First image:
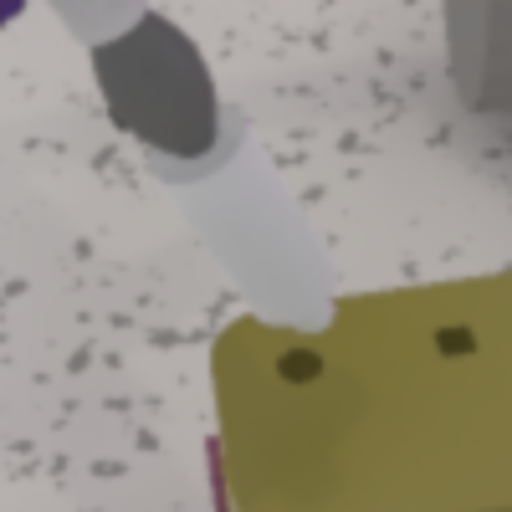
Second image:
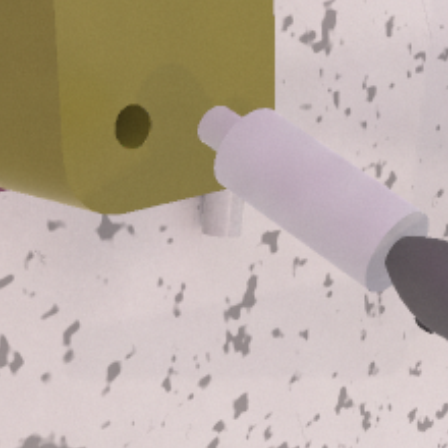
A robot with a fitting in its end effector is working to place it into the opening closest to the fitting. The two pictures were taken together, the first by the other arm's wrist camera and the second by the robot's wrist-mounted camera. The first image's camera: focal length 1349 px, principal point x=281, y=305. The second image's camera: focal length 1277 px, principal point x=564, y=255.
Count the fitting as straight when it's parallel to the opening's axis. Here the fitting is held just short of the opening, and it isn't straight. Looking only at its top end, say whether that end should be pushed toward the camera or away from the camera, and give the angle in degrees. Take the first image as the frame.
Away from the camera, 5°

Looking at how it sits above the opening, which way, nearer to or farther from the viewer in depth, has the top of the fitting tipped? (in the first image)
Toward the viewer

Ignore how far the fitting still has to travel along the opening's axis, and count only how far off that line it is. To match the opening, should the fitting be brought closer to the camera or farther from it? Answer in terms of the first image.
Farther

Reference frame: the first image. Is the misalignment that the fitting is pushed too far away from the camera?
No

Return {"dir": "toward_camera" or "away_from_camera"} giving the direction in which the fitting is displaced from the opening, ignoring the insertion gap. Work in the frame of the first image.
{"dir": "toward_camera"}

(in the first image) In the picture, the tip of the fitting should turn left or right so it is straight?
left

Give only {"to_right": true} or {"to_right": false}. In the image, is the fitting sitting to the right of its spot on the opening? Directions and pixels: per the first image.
{"to_right": true}

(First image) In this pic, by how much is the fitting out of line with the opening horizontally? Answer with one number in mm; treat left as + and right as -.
-2 mm

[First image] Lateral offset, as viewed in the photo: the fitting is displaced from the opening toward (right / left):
Right
